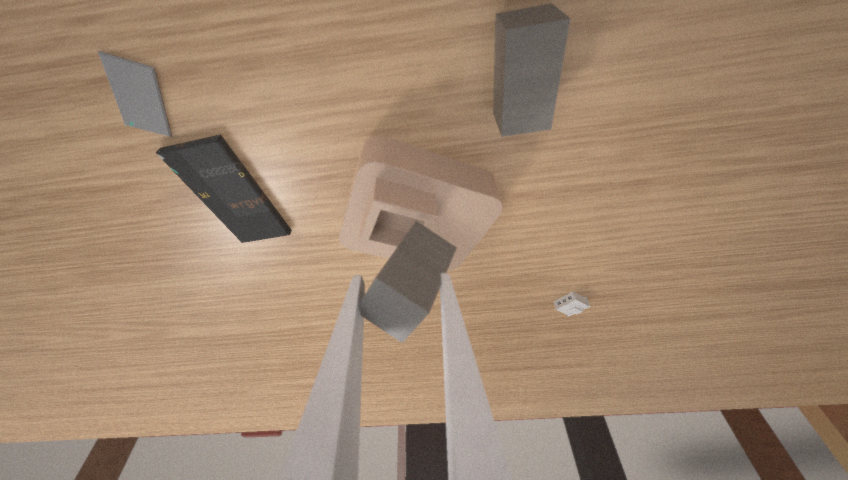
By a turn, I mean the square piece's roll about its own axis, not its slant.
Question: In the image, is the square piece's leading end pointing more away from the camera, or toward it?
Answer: Away
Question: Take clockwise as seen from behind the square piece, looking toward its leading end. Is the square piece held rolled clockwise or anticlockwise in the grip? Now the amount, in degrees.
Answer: 30° clockwise
